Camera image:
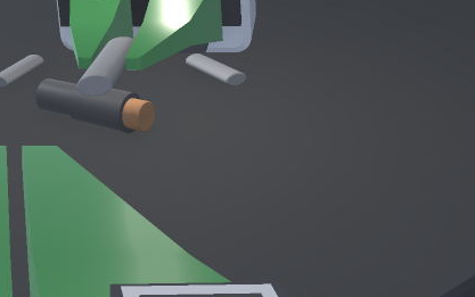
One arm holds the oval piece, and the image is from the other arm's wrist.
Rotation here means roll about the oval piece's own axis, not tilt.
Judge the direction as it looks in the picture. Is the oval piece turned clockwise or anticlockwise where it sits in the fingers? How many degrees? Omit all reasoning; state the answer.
9° anticlockwise
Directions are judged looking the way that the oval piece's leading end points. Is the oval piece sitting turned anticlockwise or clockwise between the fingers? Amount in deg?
9° clockwise
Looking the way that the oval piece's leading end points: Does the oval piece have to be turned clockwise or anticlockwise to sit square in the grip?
anticlockwise
